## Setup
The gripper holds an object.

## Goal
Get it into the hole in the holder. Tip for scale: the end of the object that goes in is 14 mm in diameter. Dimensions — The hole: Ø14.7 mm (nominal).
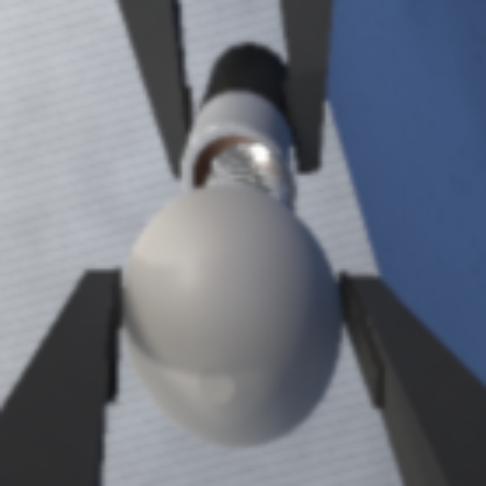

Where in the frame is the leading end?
(252, 185)
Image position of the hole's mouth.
(235, 180)
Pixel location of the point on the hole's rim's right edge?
(280, 190)
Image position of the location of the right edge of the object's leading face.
(296, 196)
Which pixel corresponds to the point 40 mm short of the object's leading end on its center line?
(219, 363)
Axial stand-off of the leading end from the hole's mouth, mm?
7.7 mm
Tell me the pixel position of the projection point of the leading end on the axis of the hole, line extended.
(232, 202)
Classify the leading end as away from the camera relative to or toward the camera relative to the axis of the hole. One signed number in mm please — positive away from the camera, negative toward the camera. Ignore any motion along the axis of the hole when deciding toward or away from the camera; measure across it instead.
-3.4
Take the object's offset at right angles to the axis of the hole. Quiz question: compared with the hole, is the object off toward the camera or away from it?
Toward it
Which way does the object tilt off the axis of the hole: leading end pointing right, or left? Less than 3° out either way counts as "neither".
neither
